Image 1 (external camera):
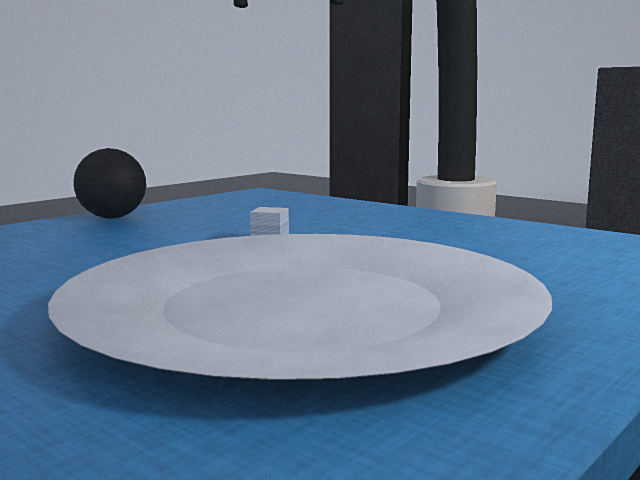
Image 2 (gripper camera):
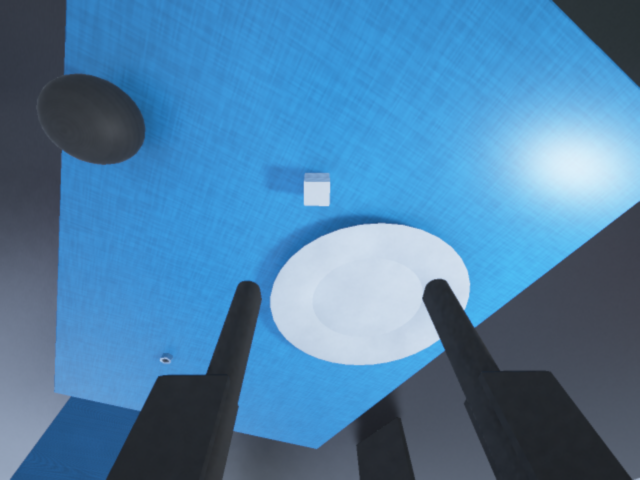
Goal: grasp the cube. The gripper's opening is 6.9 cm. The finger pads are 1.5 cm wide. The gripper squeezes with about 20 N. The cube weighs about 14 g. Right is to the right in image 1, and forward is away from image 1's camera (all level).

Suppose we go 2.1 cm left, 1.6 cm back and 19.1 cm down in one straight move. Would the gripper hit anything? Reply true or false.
true
